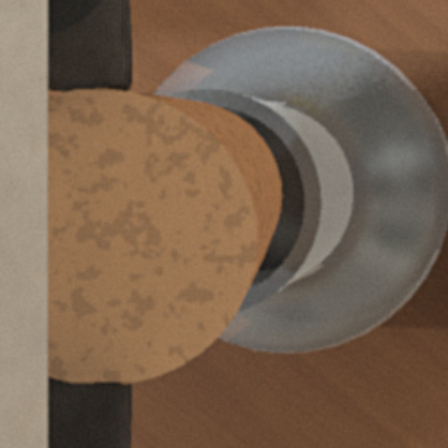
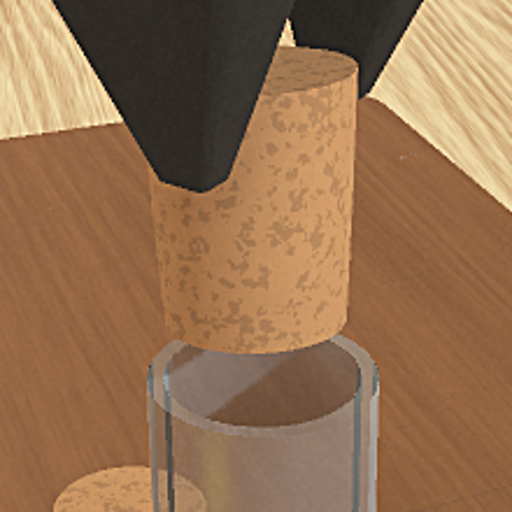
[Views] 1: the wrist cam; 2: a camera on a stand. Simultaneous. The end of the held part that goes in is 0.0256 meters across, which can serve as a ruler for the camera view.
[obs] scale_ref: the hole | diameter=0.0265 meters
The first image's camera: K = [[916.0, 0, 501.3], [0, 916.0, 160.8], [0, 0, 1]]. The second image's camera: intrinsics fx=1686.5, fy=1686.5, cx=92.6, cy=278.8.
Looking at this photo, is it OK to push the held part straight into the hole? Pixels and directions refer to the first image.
Not yet. Tilt the held part's tail end 6° toward the top of the picture and 4° further from the camera, pivoting on its leading end. Move the held part 1.4 mm toward the bottom of the picture. Then guide it straight in.
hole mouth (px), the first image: (207, 202)
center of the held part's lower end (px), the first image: (186, 194)
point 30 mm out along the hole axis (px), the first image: (124, 215)
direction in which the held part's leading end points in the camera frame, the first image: [-0.12, -0.09, 0.99]
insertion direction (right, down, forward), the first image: [-0.04, 0.00, 1.00]
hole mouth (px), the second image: (262, 374)
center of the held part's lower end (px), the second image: (255, 318)
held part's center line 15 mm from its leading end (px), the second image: (251, 209)
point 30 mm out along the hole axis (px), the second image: (260, 169)
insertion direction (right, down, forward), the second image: [0.05, 0.89, 0.45]
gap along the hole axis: 9.3 mm
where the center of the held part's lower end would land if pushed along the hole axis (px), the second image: (256, 379)
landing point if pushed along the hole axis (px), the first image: (207, 191)
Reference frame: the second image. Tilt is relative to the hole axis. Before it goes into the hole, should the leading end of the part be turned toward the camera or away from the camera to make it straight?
away
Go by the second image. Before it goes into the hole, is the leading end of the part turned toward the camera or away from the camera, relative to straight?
toward
